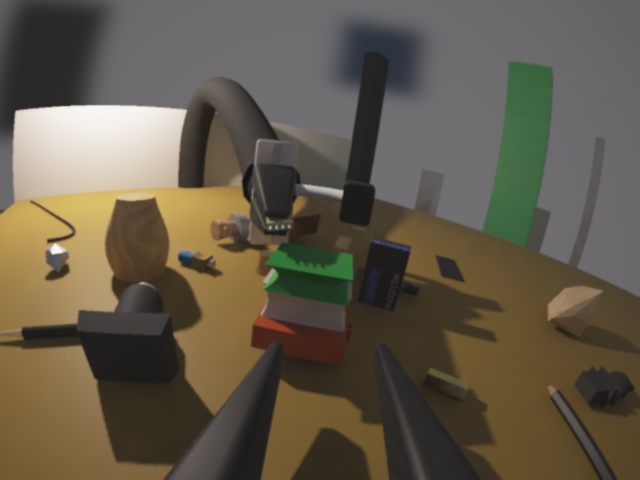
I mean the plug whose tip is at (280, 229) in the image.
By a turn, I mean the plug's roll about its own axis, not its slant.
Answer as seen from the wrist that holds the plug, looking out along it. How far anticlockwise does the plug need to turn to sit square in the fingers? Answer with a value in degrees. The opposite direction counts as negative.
8
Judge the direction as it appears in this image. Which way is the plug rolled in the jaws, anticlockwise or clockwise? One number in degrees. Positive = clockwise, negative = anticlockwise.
-8
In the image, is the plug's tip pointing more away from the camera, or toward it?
Toward
